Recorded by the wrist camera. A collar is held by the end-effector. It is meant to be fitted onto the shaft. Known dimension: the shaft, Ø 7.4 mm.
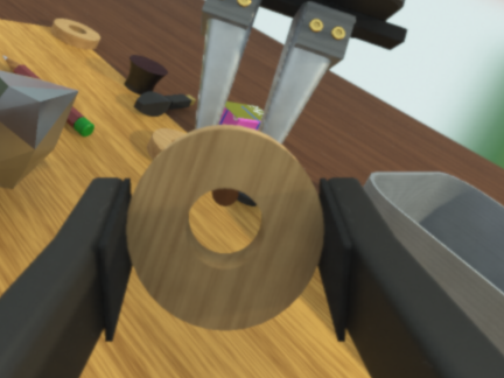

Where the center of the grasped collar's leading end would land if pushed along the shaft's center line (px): (225, 204)
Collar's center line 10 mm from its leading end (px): (225, 228)
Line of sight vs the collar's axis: 16 deg
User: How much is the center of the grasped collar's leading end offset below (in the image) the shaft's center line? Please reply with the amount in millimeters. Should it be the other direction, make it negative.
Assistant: 3
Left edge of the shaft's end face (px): (211, 192)
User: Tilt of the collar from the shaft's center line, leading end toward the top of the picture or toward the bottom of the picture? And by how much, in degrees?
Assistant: 0 deg
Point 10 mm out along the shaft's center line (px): (225, 201)
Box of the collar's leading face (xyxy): [134, 124, 315, 309]
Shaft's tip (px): (225, 192)
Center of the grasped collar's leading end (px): (225, 215)
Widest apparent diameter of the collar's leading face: 185 px
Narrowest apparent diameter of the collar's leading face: 180 px
